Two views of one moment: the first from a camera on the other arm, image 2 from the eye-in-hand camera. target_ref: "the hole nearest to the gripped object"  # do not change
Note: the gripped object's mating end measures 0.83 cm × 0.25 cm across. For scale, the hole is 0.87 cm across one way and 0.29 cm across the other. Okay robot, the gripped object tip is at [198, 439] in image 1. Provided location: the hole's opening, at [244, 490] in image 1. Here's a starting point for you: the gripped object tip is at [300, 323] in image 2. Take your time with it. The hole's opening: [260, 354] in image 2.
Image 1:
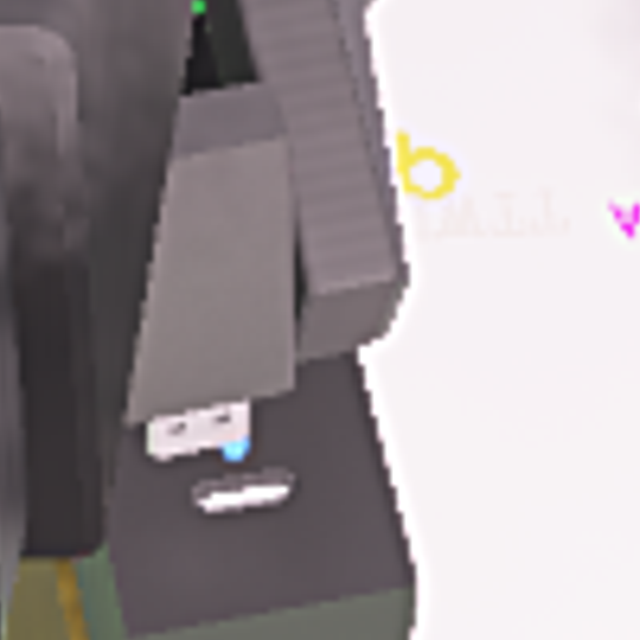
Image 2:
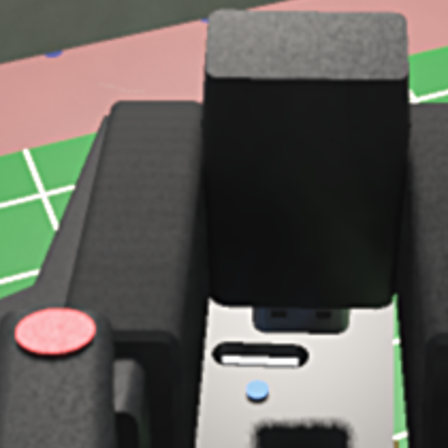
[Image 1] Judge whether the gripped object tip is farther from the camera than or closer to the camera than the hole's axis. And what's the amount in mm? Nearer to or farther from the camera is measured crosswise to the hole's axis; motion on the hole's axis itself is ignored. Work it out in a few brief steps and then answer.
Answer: Image 1: bottom at [198, 439], hole at [244, 490]
Image 2: bottom at [300, 323], hole at [260, 354]
Let g be the gap along the axis, d the offset away from image 1's camera, and s the offset to the right in image 1
s ≈ -4.0 mm
In image 1 it looks 3.8 mm out along the axis: 0.51 g + 0.86 d + 0.01 s = 3.8
In image 2 it looks 2.6 mm out along the axis: 0.66 g - 0.71 d + 0.25 s = 2.6
Solving: g = 6.3 mm, d = 0.8 mm
Final answer: Farther, 0.8 mm
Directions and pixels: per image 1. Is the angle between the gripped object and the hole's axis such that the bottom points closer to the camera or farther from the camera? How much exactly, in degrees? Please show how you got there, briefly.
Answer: If it were straight, the gripped object would be seen about 31° from end-on
It's seen about 40° from end-on
Its tail end leans 40 - 31 = 9° farther from the camera, so its bottom points closer to the camera
Final answer: Closer, 9°
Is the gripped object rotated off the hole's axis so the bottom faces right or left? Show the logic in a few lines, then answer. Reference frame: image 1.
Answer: Bottom at [198, 439]
30 mm back along its center line: [191, 177]
If it were straight, that would be at [210, 227]
The difference has a component of 22.9 px left
At about 13.39 px/mm, that's 22.9 / 13.39 = 1.7 mm
Its tail end leans asin(1.7 / 30) = 3° that way, so its bottom points right
Final answer: Right
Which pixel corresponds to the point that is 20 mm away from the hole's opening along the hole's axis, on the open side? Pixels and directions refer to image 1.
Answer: [254, 357]
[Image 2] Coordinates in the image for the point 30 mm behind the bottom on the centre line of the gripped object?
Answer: [306, 96]
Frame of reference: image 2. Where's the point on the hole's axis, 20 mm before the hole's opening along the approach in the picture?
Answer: [257, 191]
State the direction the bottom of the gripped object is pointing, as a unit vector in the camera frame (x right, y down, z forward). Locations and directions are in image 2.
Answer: [0.00, 0.61, 0.80]
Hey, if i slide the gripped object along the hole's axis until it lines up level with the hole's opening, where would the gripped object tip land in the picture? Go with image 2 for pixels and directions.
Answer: [300, 371]
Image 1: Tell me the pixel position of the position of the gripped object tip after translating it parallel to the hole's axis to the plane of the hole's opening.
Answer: [195, 480]
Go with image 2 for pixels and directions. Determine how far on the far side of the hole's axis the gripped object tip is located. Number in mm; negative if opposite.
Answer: -2.0
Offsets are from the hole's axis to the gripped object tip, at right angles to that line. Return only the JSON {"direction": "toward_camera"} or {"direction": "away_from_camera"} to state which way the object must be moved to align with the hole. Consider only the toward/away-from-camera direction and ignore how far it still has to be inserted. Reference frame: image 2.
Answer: {"direction": "away_from_camera"}
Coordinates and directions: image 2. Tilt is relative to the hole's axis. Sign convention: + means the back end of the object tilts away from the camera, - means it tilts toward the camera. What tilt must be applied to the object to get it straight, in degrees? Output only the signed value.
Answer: +9
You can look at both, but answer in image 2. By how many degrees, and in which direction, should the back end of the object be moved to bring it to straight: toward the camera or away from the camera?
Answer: 9°, away from the camera
